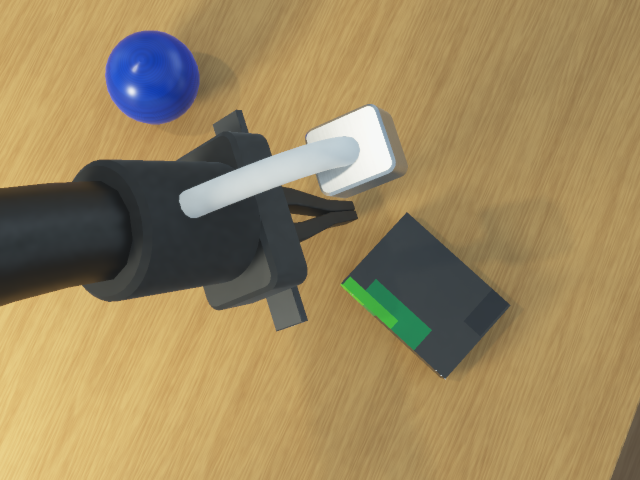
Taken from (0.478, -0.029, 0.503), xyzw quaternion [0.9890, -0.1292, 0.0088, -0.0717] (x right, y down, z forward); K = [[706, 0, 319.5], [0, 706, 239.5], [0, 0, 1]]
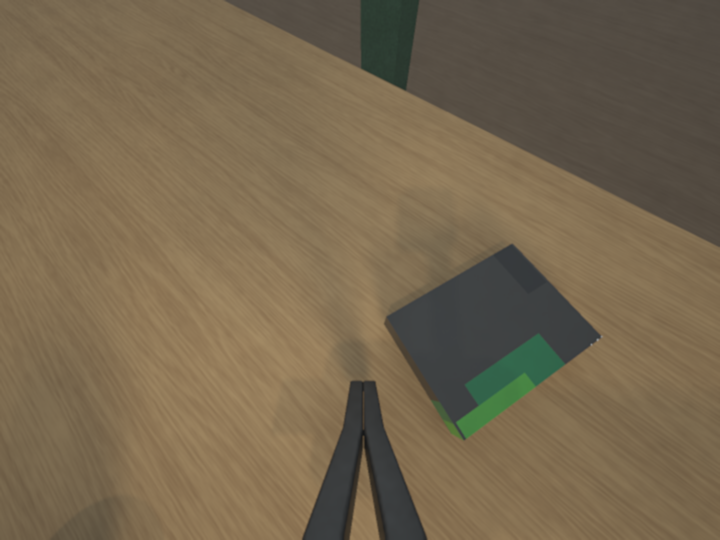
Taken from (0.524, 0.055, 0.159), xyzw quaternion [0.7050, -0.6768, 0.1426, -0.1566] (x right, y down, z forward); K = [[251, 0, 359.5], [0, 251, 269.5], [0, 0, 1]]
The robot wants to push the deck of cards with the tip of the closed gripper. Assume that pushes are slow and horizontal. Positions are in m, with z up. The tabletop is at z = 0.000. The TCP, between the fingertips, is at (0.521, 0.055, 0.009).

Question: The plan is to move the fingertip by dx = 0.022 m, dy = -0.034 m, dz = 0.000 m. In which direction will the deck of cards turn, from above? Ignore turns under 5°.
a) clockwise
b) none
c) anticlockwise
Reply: b

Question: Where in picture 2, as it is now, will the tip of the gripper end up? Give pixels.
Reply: (424, 350)
